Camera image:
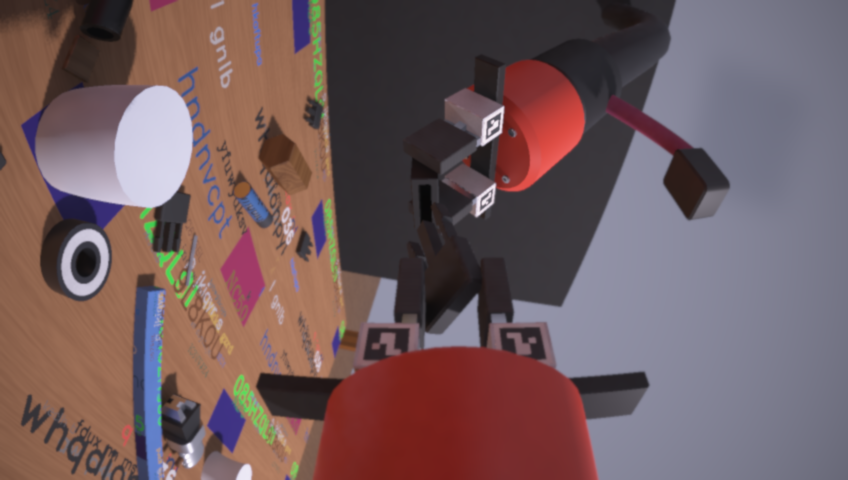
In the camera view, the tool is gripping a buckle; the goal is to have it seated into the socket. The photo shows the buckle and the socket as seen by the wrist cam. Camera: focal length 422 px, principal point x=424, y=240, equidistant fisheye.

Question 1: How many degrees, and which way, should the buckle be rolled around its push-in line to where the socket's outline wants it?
31.1° counterclockwise.
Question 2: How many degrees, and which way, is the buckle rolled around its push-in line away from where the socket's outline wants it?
31.1° clockwise.
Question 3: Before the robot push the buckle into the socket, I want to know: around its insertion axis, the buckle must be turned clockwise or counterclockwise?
Counterclockwise
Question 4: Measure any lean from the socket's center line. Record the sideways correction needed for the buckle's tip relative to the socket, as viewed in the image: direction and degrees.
Right, 15.0°
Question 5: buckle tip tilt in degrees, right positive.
-15.0
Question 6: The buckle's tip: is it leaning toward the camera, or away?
away
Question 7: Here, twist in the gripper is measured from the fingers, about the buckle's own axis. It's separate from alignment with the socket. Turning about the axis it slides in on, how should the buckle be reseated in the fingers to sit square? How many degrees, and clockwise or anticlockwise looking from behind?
30.5 degrees anticlockwise
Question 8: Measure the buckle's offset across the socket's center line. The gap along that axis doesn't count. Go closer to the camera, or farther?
Farther.
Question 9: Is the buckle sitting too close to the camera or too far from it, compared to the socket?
Too close
